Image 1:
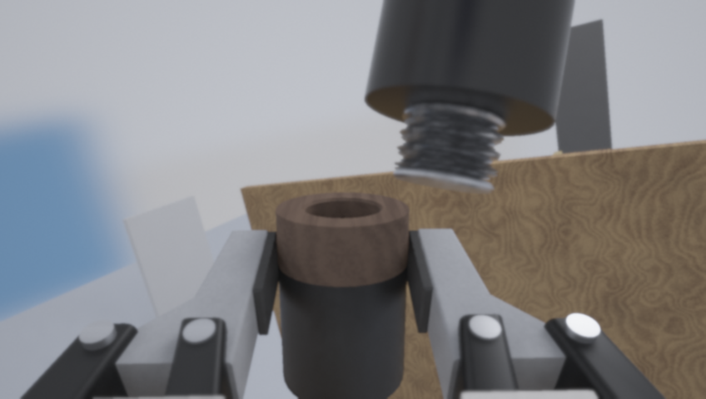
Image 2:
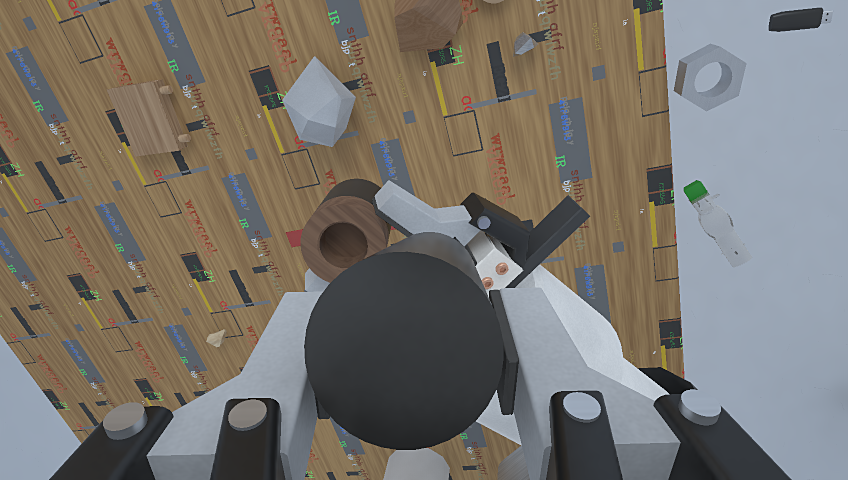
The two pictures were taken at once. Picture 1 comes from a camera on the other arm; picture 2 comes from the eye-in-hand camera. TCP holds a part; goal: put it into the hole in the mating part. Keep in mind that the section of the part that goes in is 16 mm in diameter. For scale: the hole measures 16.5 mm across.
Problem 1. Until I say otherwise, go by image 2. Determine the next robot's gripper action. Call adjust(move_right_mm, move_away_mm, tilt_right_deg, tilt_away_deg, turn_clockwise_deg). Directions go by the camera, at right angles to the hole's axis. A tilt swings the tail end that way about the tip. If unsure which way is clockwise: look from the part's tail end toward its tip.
adjust(-30.2, -0.1, 6, 16, 0)
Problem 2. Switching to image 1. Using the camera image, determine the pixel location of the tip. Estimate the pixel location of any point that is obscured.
x=441, y=185
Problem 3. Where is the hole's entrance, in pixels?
x=342, y=207
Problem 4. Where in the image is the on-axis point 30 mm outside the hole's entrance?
x=342, y=64
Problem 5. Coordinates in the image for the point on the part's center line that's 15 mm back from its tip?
x=458, y=90
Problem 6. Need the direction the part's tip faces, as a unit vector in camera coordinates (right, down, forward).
[-0.18, 0.98, -0.01]
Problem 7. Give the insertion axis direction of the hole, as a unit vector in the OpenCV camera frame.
[0.00, 0.97, 0.24]
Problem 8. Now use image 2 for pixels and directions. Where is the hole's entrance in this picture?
x=343, y=246
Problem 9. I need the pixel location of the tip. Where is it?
x=430, y=275
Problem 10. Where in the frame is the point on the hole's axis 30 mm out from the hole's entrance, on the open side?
x=327, y=282
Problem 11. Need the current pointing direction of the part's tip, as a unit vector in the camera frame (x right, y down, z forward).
[0.05, -0.04, 1.00]
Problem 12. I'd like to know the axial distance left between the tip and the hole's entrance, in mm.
10.3
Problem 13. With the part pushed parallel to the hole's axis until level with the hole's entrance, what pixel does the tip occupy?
x=430, y=263
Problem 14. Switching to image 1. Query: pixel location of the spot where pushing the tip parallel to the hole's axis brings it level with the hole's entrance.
x=438, y=248
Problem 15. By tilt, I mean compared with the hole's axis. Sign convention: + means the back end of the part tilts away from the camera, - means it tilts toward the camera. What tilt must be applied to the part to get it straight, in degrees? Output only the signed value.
-15
